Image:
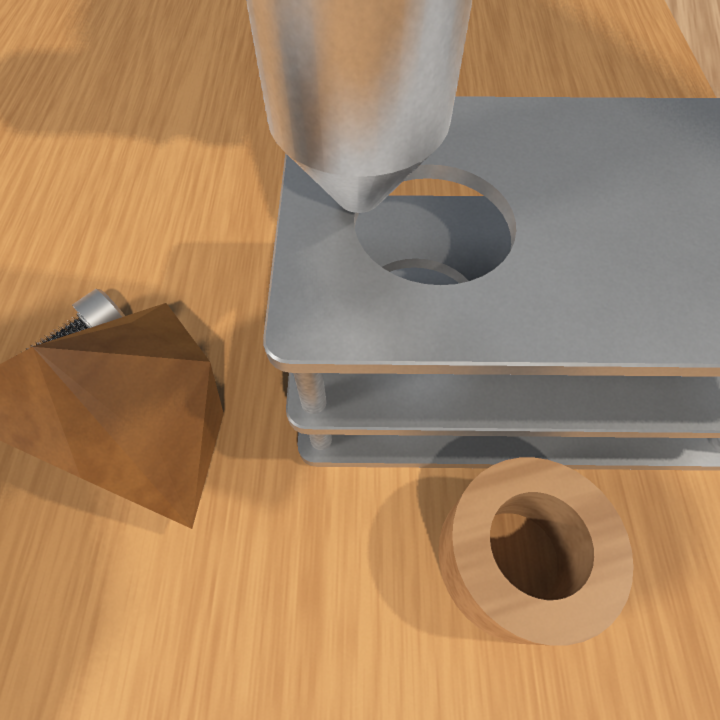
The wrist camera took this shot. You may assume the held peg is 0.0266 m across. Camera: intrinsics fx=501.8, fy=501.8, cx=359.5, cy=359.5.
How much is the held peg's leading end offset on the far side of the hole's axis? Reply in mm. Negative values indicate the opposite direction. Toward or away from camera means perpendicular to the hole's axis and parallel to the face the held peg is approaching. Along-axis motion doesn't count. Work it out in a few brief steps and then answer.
Bottom at (359,196), hole at (434,220)
Gap along the axis ≈ 1.9 mm
Pushed straight in, it lands at (359,204)
Its miss has a component of 9.8 px away from the camera
Scale that way ≈ 4.2 px/mm
Offset = 9.8 / 4.2 = 2.3 mm
Answer: 2.3
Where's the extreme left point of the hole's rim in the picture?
(354,214)
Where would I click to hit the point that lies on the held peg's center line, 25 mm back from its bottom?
(359,48)
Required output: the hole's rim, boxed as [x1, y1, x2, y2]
[354, 165, 516, 284]
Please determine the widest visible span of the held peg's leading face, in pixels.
44 px
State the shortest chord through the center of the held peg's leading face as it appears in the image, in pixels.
31 px
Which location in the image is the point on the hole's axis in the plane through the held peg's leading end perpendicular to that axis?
(436,212)
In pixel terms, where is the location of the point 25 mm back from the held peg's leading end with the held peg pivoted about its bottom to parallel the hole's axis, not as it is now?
(359,48)
